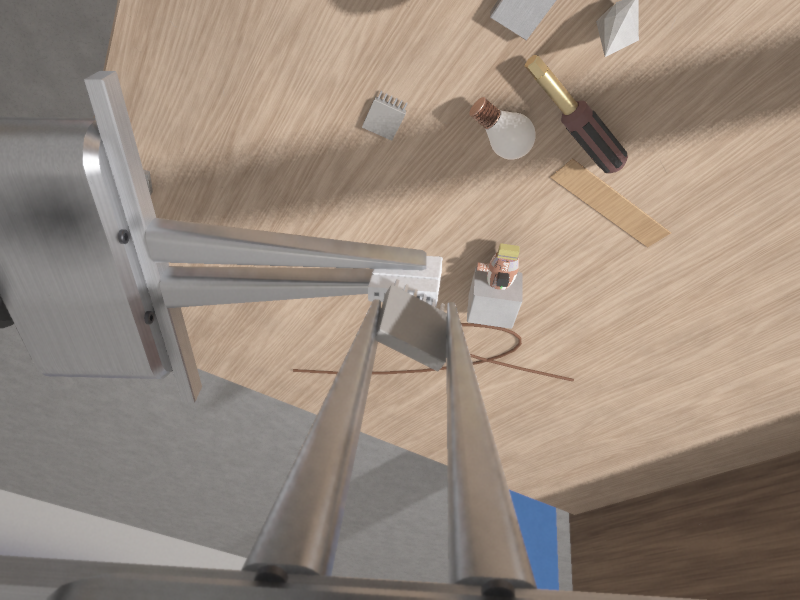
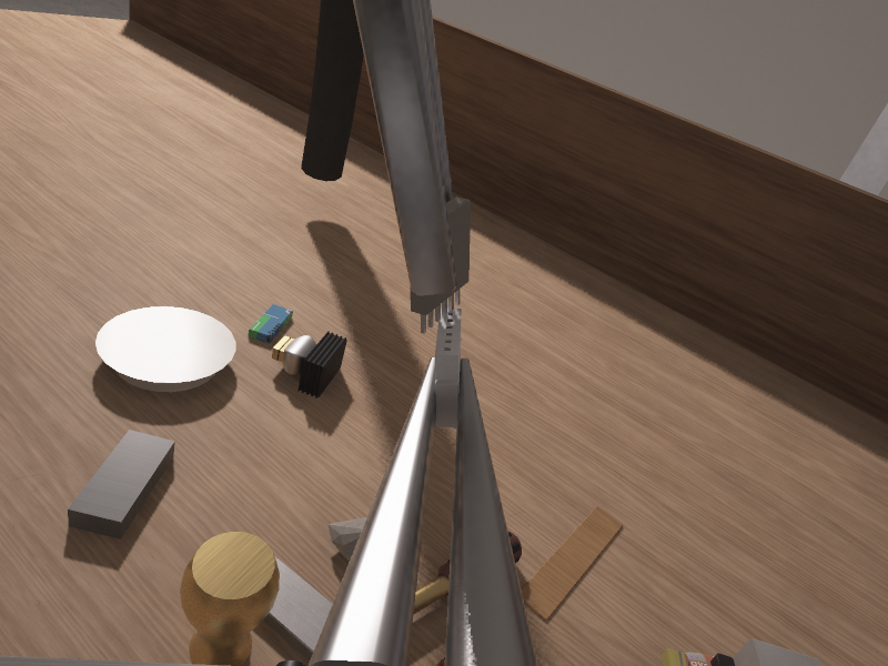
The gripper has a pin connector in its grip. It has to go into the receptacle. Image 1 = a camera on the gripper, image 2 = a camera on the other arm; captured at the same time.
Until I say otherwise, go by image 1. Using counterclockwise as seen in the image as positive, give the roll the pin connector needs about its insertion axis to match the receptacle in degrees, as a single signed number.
28

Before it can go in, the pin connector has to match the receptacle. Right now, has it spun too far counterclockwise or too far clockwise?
clockwise

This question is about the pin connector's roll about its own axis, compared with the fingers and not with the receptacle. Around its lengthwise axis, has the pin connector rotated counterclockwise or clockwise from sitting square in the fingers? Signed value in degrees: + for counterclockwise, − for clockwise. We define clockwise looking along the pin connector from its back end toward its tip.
-29

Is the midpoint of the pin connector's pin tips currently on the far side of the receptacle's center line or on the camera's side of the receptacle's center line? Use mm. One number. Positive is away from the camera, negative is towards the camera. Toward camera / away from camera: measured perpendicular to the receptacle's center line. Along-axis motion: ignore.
-3.3

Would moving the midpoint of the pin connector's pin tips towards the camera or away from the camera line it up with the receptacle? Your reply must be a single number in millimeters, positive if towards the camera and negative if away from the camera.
-3.3
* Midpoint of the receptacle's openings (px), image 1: (402, 296)
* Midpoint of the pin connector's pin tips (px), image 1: (420, 292)
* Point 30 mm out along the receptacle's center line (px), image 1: (388, 355)
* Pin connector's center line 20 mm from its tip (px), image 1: (413, 329)
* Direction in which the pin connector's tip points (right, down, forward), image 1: [0.13, -0.57, 0.81]
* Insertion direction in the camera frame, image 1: [0.13, -0.57, 0.81]
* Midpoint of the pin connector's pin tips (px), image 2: (441, 317)
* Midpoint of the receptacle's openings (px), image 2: (449, 330)
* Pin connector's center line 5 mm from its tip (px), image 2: (441, 301)
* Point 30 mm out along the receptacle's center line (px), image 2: (449, 221)
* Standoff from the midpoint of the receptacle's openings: 0.1 mm
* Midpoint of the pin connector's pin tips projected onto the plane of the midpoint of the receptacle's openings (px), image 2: (441, 318)
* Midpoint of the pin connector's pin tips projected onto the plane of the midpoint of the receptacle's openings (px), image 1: (420, 292)

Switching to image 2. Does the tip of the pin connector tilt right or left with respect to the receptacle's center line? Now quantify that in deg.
0 degrees
